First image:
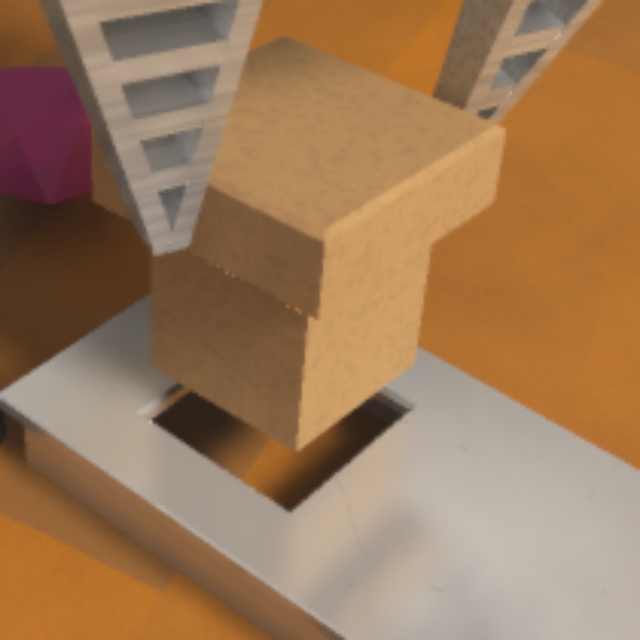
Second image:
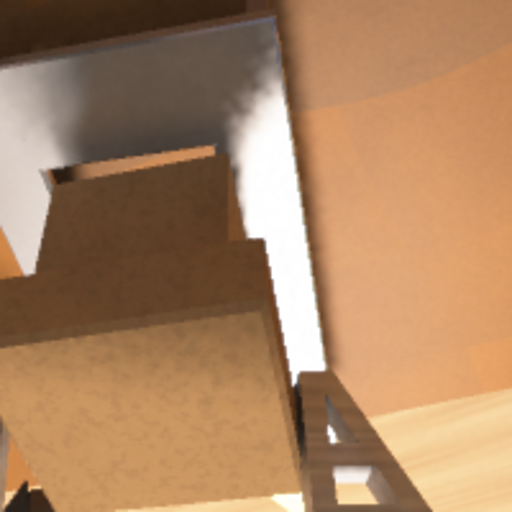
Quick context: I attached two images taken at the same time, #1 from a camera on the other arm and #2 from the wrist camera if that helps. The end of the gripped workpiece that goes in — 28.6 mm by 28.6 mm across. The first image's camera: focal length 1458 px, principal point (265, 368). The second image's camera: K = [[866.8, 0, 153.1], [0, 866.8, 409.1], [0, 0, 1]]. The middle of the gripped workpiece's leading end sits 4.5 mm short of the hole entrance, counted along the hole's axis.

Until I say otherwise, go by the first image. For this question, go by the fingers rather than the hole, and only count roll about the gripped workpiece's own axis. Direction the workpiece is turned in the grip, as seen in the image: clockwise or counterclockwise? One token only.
counterclockwise

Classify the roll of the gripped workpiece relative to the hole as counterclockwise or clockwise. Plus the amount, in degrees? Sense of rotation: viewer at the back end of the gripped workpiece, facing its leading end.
0°

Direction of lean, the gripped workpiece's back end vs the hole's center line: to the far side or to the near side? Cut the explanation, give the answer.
Far side

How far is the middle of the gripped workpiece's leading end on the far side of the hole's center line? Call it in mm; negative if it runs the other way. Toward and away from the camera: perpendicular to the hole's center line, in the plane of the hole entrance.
4

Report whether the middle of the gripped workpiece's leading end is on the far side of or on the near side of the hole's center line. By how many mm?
Far side, 4 mm
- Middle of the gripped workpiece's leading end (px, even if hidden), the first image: (282, 371)
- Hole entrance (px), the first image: (277, 408)
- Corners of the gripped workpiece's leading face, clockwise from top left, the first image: (161, 372), (272, 301), (402, 370), (294, 450)
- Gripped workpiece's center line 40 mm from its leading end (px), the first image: (300, 139)
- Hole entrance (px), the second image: (148, 228)
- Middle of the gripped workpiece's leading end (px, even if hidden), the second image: (160, 235)
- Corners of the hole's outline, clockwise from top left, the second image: (44, 172), (213, 148), (243, 279), (95, 294)
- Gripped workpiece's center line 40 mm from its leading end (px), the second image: (146, 415)
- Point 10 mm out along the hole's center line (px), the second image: (141, 267)
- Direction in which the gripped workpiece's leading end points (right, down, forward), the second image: [0.05, -0.76, 0.65]
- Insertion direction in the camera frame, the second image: [0.11, -0.79, 0.60]
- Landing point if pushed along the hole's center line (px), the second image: (163, 217)
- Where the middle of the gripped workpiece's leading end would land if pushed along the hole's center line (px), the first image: (281, 392)

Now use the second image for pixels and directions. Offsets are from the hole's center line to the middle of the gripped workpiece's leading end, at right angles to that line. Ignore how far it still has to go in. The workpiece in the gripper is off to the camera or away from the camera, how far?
To the camera, 3 mm.

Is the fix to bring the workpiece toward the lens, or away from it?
Away from the lens, 3 mm.
